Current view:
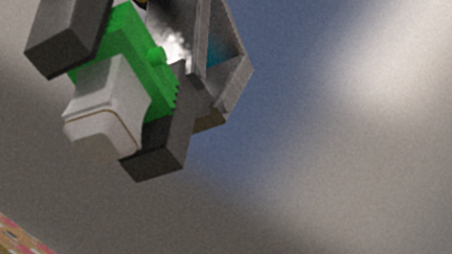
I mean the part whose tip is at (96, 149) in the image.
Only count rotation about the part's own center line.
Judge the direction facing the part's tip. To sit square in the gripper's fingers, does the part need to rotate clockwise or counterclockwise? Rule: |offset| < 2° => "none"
Counterclockwise
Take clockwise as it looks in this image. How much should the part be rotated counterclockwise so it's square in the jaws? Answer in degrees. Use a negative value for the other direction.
5
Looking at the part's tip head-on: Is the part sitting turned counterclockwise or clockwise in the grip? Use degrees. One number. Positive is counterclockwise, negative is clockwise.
-5
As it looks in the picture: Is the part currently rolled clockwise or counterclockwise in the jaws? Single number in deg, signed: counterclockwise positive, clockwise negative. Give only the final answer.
-5
